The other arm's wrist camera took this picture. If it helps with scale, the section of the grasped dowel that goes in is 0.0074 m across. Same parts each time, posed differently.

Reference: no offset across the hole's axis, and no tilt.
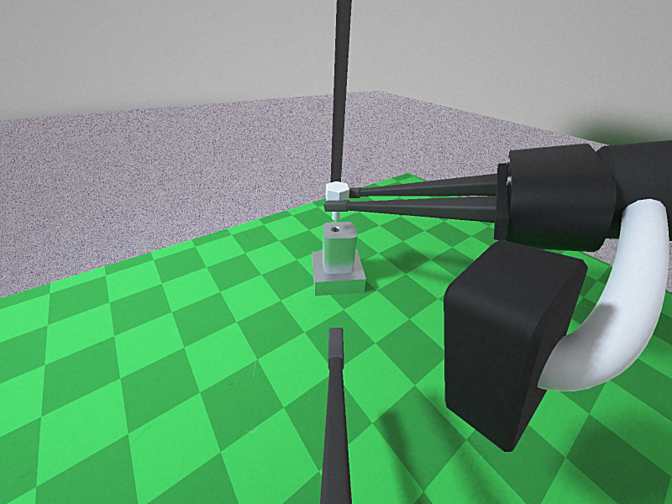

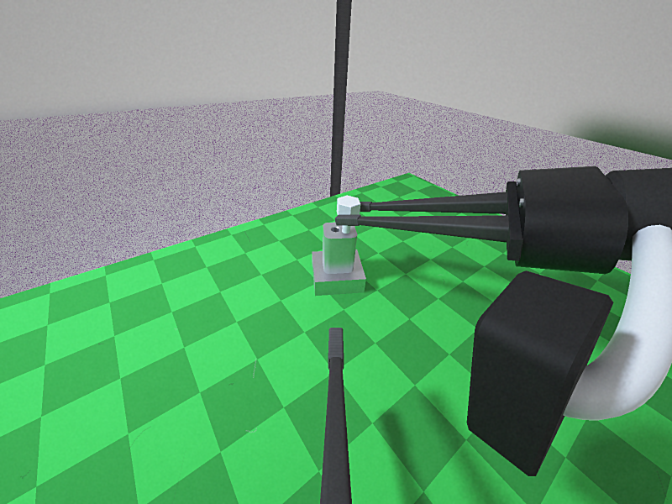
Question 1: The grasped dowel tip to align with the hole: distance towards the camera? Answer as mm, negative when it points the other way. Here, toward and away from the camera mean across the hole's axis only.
-4.1
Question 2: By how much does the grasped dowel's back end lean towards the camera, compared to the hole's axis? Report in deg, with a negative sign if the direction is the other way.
-0.8
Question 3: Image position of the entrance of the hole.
[335, 229]

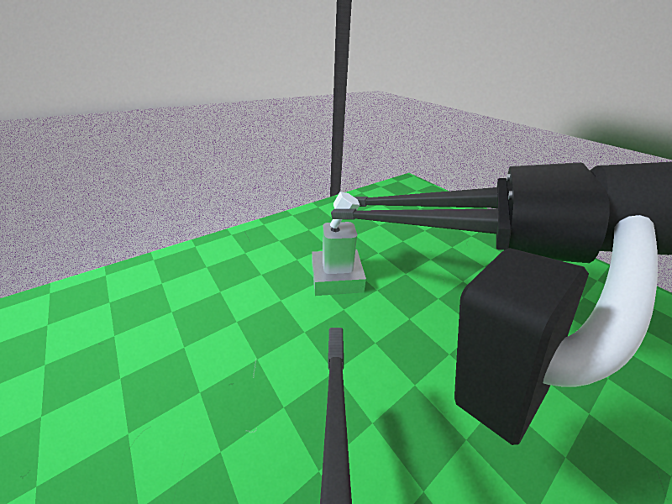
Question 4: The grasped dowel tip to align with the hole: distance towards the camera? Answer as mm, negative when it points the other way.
+0.9
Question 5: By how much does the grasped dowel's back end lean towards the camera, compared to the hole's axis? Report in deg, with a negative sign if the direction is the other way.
-5.7
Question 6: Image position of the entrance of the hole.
[335, 229]

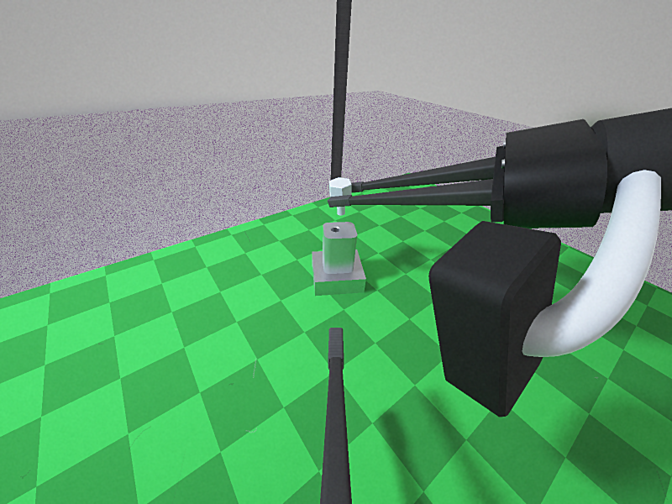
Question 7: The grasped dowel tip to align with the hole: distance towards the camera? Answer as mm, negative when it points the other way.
+10.4
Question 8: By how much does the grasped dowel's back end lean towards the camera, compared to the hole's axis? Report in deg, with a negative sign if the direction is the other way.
+1.0
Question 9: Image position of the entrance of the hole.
[335, 229]

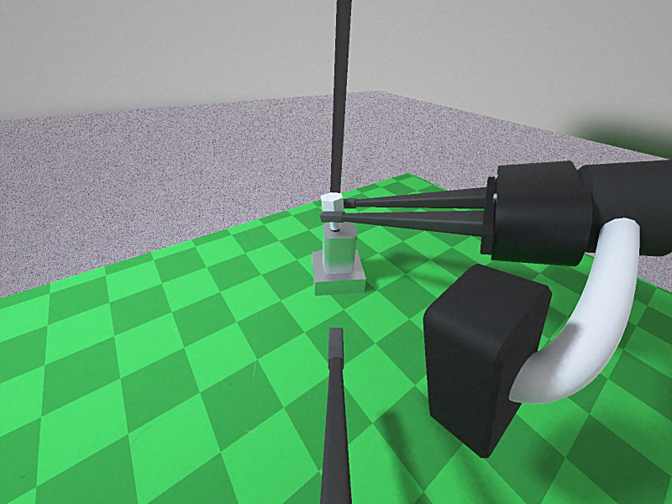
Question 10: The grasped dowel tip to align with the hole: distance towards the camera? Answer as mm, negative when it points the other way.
-1.2
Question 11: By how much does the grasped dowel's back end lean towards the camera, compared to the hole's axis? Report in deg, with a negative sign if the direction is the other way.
-6.7
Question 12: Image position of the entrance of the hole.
[335, 229]

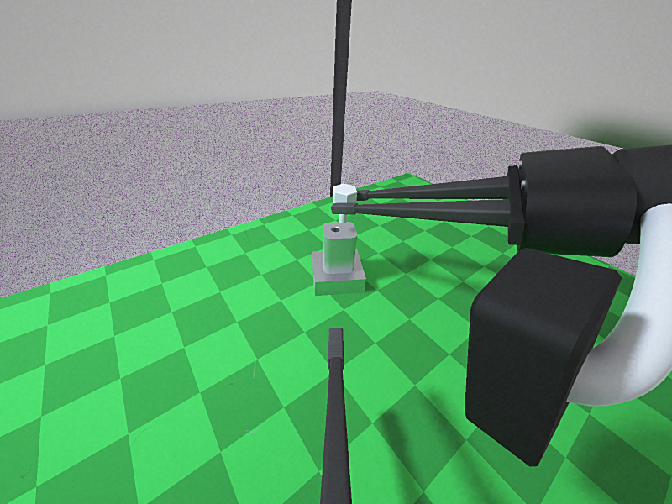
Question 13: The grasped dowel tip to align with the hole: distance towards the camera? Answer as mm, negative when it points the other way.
-3.4
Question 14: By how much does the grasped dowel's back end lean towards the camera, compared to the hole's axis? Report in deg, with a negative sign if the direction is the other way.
0.0
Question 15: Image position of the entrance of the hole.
[335, 229]

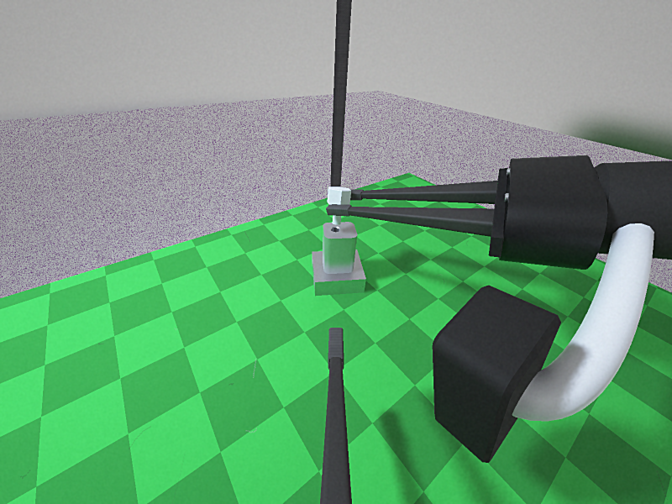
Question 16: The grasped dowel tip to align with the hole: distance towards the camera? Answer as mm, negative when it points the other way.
-4.7
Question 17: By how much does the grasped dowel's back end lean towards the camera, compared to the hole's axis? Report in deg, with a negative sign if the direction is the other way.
-17.7
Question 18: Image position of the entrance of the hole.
[335, 229]

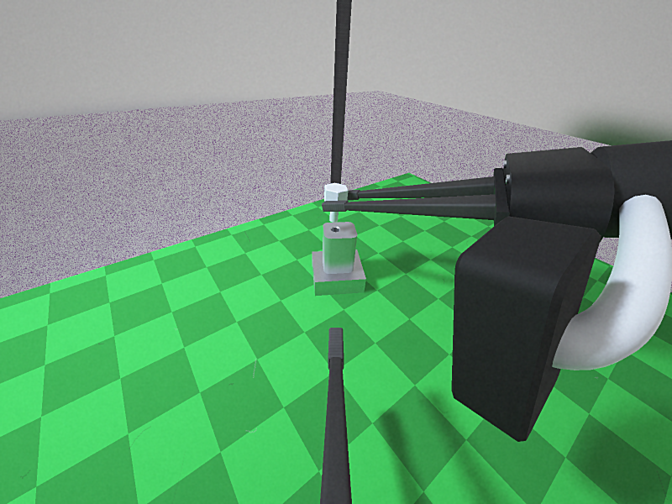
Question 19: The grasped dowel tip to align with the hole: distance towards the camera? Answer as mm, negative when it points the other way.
-2.3
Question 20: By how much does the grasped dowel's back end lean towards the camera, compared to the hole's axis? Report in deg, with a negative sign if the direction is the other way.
-3.8
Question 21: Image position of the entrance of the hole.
[335, 229]
